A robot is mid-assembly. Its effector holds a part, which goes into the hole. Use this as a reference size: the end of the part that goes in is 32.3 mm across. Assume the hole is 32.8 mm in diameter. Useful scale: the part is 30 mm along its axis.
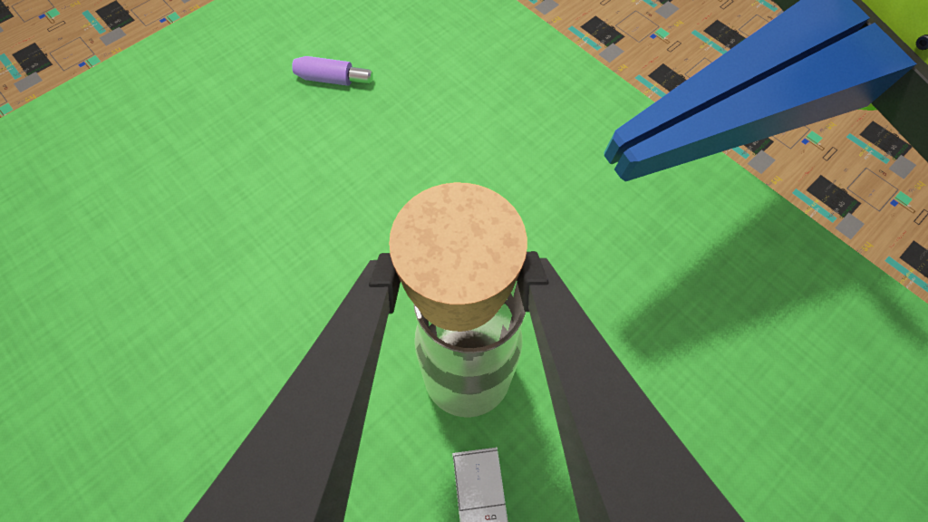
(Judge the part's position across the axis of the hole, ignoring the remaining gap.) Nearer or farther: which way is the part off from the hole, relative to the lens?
Nearer
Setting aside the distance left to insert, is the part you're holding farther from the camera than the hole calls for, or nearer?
Nearer
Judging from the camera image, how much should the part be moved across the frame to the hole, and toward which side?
3.5 mm toward the right
